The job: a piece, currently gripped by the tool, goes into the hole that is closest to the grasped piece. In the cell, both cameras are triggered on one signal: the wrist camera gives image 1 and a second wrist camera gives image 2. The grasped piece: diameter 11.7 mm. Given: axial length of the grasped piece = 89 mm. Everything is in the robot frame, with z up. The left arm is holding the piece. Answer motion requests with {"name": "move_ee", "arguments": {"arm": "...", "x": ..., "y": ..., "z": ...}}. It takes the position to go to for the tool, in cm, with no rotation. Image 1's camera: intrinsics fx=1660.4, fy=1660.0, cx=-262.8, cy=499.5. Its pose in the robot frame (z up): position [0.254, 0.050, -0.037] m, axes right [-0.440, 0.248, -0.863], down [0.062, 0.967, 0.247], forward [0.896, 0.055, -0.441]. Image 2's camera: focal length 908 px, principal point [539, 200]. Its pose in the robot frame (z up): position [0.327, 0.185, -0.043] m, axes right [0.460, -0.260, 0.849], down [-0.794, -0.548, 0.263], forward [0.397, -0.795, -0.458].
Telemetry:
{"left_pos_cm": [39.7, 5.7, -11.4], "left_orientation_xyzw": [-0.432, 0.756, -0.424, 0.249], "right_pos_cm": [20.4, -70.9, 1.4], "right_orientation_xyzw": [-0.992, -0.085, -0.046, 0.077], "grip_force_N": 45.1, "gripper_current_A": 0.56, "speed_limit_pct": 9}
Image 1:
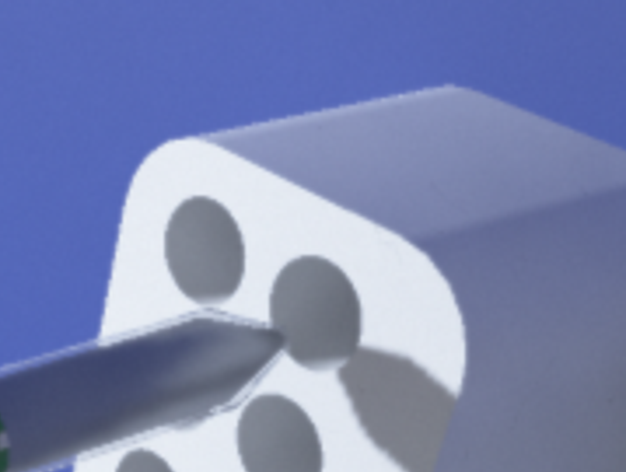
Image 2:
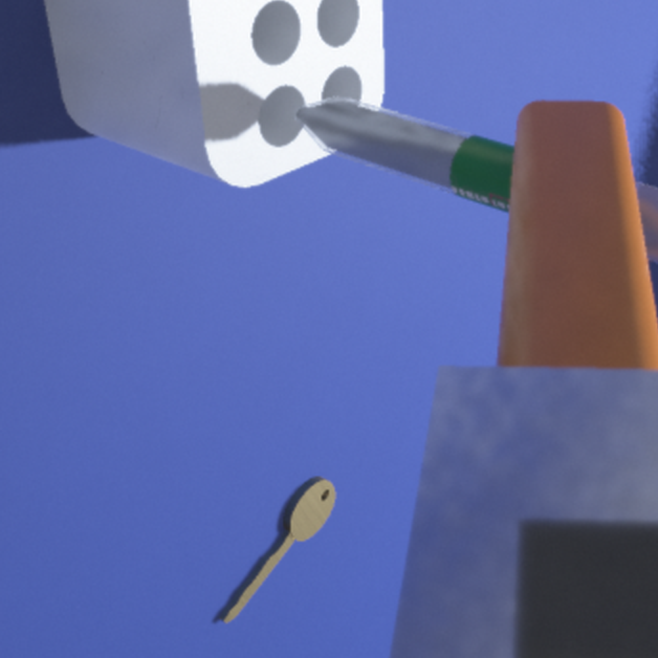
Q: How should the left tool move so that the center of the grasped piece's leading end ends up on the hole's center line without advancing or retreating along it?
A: {"name": "move_ee", "arguments": {"arm": "left", "x": 39.6, "y": 5.5, "z": -11.4}}
